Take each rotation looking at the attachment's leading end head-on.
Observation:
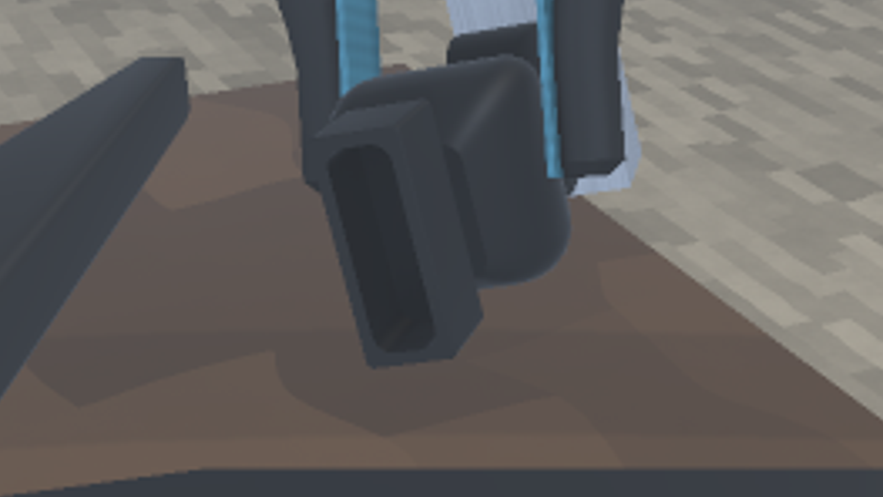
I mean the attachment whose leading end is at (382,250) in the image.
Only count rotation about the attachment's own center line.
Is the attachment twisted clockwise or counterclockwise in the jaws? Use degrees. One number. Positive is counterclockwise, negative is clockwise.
4

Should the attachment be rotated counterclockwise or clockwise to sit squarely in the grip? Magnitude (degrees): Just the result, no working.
Clockwise, 4°
